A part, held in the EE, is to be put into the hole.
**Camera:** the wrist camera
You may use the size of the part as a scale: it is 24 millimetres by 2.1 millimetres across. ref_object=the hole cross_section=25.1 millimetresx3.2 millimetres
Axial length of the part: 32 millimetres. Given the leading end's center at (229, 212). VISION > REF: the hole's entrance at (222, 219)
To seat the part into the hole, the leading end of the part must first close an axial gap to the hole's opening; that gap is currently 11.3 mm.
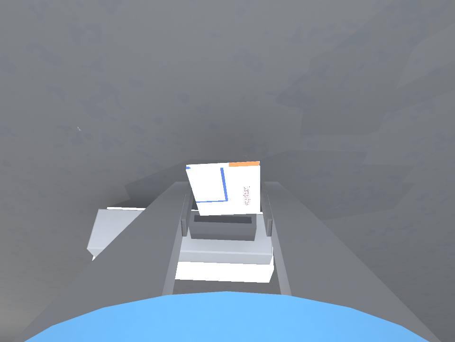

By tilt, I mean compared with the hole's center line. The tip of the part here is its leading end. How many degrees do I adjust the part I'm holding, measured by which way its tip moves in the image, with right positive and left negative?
-5°
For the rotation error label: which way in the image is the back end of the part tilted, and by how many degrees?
Left, 5°
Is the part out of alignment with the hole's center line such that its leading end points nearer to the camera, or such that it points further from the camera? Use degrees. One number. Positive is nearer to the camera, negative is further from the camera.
+1
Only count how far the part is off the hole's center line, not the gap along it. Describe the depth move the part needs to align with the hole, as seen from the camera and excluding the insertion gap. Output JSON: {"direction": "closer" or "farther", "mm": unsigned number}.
{"direction": "farther", "mm": 2.6}
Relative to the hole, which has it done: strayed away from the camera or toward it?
toward
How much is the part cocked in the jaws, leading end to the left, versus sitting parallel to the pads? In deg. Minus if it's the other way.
-5
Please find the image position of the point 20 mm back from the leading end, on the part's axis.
(225, 185)
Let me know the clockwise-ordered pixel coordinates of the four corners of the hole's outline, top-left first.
(194, 214), (251, 216), (251, 223), (193, 221)
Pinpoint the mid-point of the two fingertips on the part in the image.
(226, 188)
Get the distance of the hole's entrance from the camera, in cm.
14.2 cm
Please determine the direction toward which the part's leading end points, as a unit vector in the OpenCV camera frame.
[0.08, 0.58, 0.81]
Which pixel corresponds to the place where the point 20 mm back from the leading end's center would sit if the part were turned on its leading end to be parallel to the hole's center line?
(230, 185)
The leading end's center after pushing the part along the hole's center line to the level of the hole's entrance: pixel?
(229, 224)
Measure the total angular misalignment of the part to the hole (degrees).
5°
